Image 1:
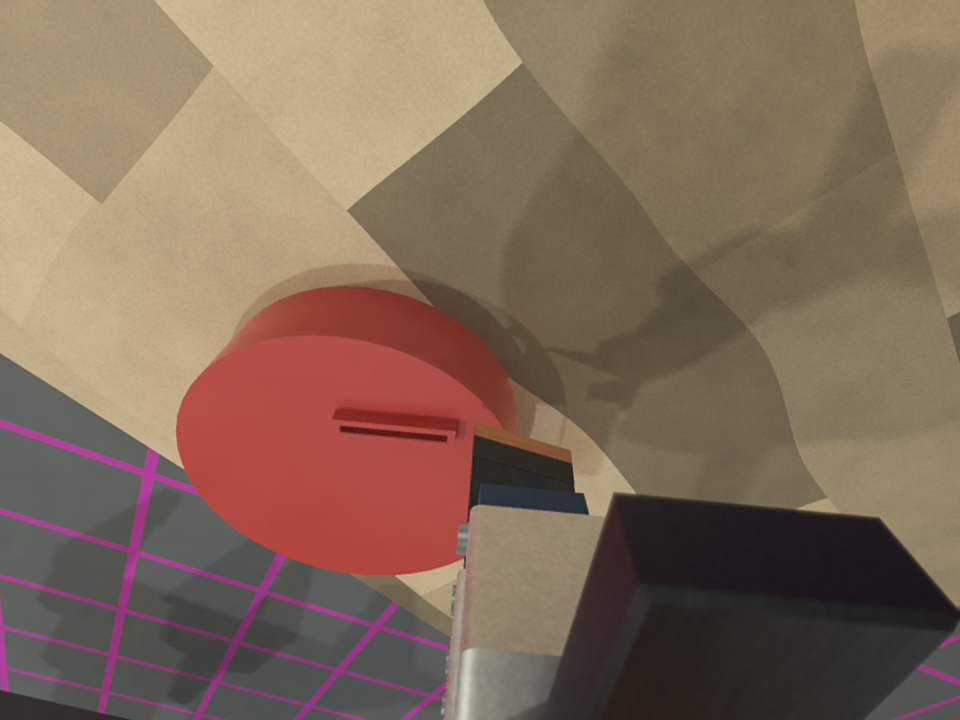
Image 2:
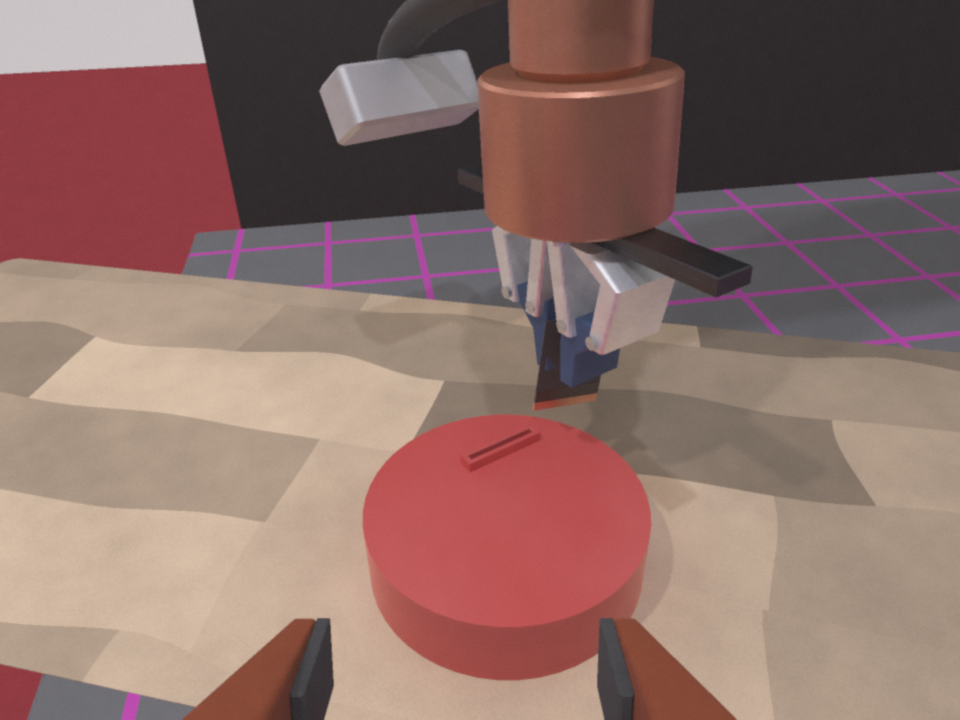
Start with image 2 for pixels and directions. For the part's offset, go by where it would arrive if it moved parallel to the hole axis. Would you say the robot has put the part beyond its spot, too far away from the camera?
Yes
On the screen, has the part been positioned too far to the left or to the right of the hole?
It has been positioned too far to the right.
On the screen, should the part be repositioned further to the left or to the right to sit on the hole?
It should be repositioned further to the left.
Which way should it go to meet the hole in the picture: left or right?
Left
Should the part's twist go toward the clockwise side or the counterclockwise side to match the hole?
counterclockwise
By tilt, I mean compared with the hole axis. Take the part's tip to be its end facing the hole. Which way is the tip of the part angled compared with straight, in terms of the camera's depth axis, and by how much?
Away from the camera, 6°
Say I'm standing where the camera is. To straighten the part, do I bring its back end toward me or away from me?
Away
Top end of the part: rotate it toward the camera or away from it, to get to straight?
Away
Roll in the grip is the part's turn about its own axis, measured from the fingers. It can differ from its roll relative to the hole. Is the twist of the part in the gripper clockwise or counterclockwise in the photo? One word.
clockwise
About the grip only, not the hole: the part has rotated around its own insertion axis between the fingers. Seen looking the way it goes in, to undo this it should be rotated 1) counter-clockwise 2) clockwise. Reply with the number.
1
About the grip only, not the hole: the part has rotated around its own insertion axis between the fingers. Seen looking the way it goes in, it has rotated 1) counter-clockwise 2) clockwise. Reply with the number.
2
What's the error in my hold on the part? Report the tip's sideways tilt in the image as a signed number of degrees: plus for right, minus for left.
-5°
